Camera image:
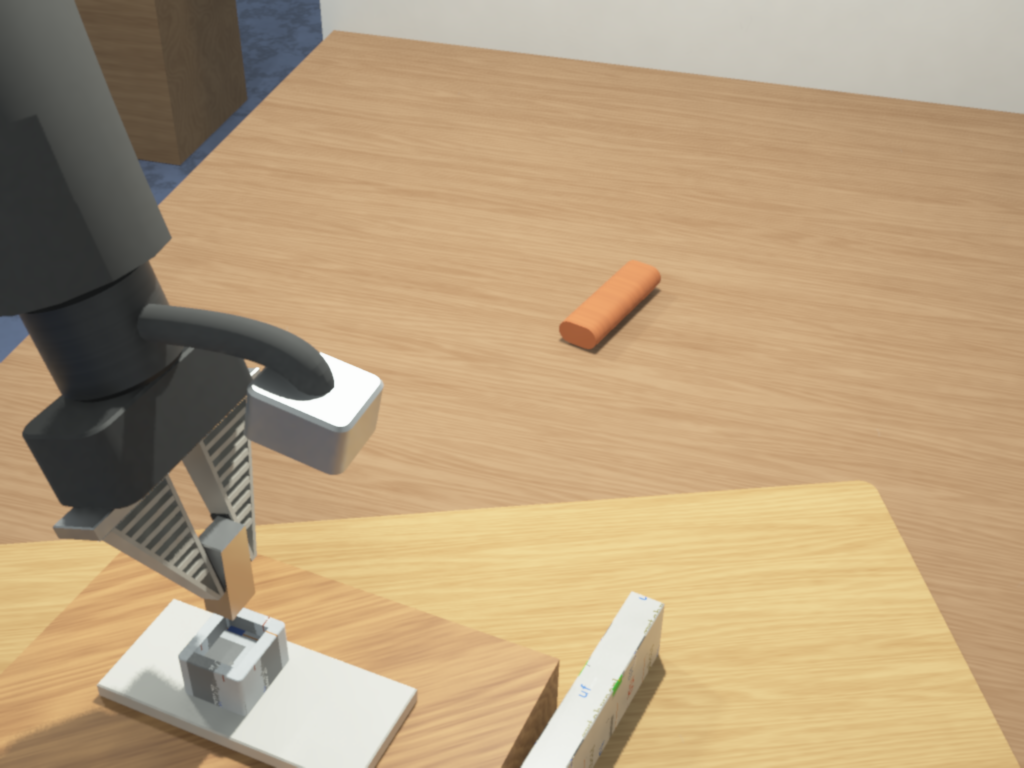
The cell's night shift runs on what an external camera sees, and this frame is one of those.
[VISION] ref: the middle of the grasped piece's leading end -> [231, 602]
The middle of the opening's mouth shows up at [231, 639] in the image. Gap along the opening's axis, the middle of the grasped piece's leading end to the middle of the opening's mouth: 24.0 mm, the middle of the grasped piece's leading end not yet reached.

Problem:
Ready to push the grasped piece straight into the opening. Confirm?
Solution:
Yes. It's lined up and straight, so push it straight in.
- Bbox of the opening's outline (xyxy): [194, 612, 268, 668]
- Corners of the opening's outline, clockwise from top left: [227, 612], [268, 627], [236, 668], [194, 652]
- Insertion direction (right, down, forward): [-0.01, 0.80, 0.60]
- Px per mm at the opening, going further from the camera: 1.8
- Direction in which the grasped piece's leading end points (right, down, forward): [-0.01, 0.80, 0.61]
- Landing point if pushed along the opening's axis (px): [237, 642]
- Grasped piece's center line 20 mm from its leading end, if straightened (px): [225, 567]
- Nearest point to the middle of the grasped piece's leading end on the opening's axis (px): [224, 600]
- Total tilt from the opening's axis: 0 deg
